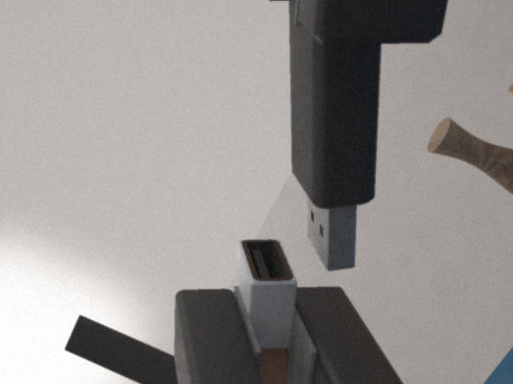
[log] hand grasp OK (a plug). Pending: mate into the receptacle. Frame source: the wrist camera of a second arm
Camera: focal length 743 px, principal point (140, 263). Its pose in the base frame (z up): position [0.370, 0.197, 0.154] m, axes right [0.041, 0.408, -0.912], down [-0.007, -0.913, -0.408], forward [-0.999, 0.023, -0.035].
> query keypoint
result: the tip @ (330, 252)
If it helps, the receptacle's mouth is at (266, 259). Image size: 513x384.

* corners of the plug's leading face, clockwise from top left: (307, 237), (333, 234), (355, 268), (327, 272)
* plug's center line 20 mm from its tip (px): (331, 137)
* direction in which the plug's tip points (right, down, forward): [0.12, 0.86, 0.49]
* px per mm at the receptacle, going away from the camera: 2.9
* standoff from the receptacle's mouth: 2.6 mm
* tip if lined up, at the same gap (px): (267, 245)
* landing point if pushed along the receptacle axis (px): (328, 266)
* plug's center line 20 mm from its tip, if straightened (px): (346, 136)

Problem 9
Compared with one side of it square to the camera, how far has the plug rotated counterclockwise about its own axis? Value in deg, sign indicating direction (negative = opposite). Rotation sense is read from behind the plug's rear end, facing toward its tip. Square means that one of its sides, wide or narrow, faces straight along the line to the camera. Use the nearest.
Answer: +17

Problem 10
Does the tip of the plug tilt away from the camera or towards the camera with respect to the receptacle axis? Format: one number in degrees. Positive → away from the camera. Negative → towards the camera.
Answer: +2

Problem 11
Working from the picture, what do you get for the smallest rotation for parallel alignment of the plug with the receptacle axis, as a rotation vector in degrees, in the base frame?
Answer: [-6, 3, 1]

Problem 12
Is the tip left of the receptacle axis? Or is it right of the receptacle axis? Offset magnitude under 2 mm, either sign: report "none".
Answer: right

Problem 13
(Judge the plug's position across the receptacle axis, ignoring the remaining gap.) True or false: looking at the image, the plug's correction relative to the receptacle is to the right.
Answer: False

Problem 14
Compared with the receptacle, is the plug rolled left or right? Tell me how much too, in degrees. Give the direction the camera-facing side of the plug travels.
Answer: 2 degrees right

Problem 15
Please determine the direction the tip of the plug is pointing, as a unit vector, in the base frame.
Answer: [-0.49, -0.73, -0.47]

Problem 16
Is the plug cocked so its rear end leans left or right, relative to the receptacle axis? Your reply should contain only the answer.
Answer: left

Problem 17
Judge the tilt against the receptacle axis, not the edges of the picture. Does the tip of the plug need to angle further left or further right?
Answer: Further left

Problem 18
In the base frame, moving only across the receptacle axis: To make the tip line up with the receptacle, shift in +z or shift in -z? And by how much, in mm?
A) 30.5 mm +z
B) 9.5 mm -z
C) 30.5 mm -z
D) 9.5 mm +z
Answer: D
